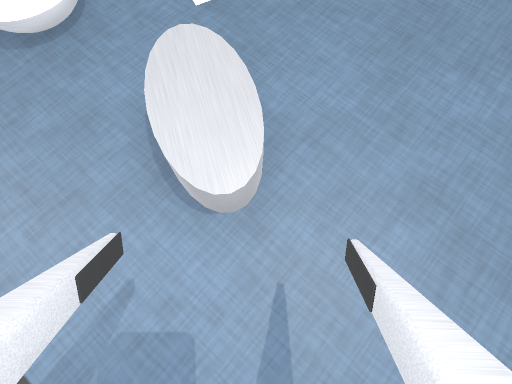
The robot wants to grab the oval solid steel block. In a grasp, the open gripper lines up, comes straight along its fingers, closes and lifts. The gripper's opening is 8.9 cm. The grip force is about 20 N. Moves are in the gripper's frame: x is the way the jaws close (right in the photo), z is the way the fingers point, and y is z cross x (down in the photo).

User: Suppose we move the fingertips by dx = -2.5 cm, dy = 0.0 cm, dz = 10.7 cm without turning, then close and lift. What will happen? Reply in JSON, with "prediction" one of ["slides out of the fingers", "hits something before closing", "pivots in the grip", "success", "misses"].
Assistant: {"prediction": "slides out of the fingers"}
